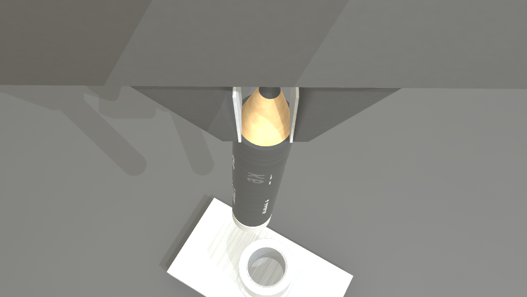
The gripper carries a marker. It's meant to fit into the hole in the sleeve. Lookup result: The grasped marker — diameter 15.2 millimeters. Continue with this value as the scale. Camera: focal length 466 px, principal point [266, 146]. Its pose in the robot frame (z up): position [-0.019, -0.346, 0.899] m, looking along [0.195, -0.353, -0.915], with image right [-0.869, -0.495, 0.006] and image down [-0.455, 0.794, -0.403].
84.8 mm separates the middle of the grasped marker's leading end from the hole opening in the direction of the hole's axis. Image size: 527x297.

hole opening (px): [266, 265]
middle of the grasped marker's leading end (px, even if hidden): [251, 213]
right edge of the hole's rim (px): [285, 265]
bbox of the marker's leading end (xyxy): [234, 197, 268, 230]
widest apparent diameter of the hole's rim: 39 px
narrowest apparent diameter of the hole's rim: 38 px
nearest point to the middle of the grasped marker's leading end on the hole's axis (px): [267, 228]
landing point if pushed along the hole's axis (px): [255, 255]
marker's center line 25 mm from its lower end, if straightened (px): [249, 193]

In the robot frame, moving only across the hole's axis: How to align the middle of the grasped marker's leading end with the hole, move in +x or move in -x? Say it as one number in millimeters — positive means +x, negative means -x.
-8

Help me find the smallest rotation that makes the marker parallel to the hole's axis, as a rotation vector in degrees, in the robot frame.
[-2, 3, 0]

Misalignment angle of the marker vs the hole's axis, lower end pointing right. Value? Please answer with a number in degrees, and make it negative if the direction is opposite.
-4

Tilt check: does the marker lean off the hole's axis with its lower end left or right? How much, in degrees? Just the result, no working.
4° left

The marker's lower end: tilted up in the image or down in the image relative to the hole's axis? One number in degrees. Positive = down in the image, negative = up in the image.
0

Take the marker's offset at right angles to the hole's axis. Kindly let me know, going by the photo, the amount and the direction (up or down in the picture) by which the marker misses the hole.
Up, 6 mm

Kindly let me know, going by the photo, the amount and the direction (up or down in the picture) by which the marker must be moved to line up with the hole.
Down, 6 mm

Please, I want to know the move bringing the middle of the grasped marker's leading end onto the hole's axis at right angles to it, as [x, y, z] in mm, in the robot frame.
[-8.3, 1.9, 0.0]

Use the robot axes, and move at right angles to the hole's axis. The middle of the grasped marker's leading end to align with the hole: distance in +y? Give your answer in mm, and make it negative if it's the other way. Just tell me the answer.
+2

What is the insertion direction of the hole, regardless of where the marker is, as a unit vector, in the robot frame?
[0.00, 0.00, -1.00]
